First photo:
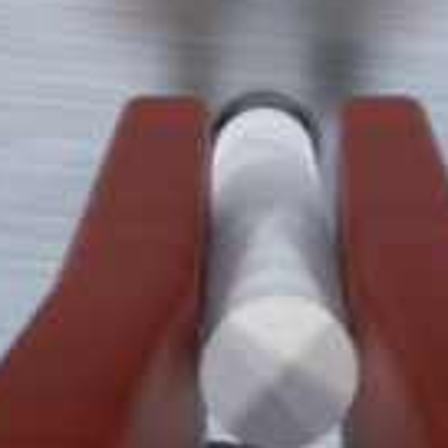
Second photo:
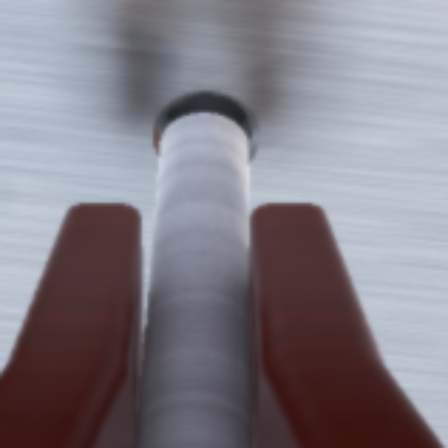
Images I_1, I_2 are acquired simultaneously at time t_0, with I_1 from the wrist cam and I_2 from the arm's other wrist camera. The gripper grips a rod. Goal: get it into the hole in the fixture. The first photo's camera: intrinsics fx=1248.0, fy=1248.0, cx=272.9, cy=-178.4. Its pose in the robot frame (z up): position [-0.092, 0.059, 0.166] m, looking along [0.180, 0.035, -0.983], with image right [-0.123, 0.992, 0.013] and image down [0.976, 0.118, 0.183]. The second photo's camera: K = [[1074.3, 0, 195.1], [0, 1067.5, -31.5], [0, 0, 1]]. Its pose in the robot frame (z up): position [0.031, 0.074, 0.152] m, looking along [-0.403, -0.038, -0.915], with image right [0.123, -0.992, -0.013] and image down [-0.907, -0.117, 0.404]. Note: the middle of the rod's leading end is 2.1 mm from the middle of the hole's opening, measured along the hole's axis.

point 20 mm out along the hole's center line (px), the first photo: (262, 249)
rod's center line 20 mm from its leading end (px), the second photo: (199, 286)

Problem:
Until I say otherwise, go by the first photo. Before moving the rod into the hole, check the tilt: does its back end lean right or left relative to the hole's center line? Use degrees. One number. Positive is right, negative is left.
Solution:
+1

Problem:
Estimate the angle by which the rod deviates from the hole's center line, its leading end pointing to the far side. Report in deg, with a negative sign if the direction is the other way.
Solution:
+9

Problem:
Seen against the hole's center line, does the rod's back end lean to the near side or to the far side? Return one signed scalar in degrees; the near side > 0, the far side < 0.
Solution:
+9
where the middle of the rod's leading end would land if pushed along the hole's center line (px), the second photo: (204, 136)
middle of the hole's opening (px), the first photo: (261, 147)
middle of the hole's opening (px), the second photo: (206, 136)
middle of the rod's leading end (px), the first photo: (263, 157)
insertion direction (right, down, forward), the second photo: [0.01, -0.40, 0.91]
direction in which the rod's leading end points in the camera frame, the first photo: [-0.03, -0.02, 1.00]
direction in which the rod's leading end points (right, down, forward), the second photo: [0.03, -0.54, 0.84]
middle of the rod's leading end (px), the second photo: (204, 146)
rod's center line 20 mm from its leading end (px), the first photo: (268, 227)
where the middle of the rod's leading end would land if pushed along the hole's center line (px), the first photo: (263, 148)
